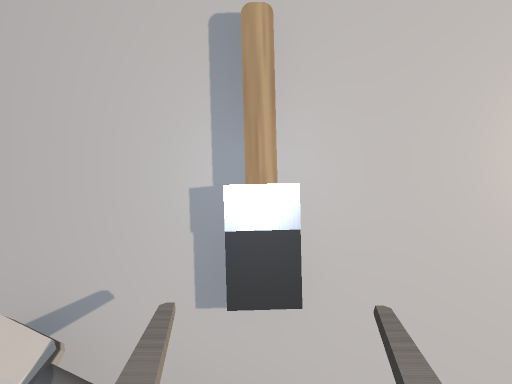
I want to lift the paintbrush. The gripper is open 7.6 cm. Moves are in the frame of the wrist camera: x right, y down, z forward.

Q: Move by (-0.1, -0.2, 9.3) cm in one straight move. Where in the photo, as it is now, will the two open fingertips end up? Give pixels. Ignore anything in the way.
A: (205, 257) and (325, 259)

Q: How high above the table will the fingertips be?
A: -1.3 cm

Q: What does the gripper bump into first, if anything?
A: The table
